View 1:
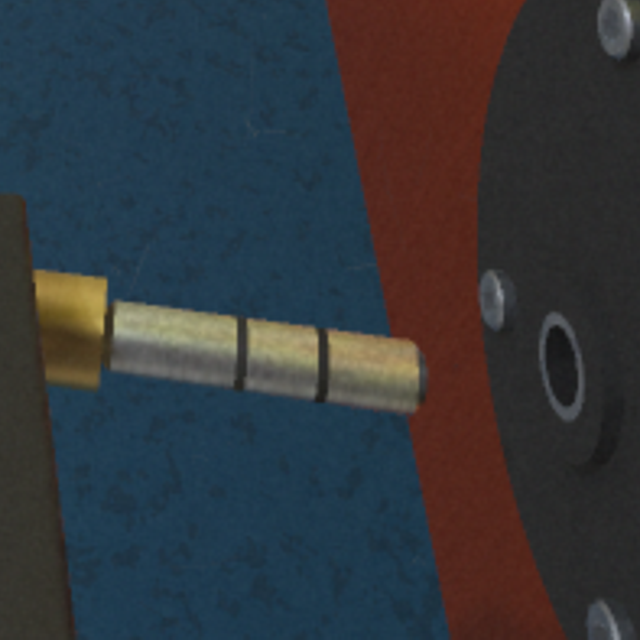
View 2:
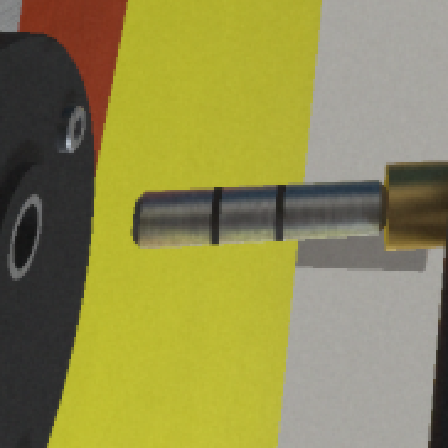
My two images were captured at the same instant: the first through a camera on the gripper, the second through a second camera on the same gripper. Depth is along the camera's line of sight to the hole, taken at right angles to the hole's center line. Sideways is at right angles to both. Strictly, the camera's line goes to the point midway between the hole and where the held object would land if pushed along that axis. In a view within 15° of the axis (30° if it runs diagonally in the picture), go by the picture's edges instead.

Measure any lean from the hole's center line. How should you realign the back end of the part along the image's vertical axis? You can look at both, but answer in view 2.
Tilt it down
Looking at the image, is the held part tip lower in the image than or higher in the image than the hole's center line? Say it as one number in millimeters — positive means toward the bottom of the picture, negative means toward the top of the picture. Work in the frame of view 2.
-2
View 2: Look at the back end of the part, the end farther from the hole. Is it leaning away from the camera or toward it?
Away
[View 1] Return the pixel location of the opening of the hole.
(561, 366)
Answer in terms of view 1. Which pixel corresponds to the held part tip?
(421, 379)
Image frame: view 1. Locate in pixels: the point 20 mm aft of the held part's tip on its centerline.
(207, 349)
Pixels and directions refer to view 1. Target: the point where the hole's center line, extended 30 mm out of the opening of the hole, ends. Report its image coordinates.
(244, 354)
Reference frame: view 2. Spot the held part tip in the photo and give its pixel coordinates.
(135, 220)
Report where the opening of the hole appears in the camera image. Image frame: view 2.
(25, 236)
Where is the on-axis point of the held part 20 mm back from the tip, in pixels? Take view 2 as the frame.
(305, 211)
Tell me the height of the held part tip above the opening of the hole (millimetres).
13
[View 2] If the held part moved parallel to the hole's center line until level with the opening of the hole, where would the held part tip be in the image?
(27, 216)
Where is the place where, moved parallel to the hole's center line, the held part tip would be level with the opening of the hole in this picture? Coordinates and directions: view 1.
(555, 383)
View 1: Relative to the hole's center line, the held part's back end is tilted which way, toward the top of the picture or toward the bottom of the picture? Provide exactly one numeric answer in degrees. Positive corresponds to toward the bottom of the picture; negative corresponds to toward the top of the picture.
-5
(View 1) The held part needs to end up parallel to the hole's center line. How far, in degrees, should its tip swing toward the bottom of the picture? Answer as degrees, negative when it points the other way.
-5
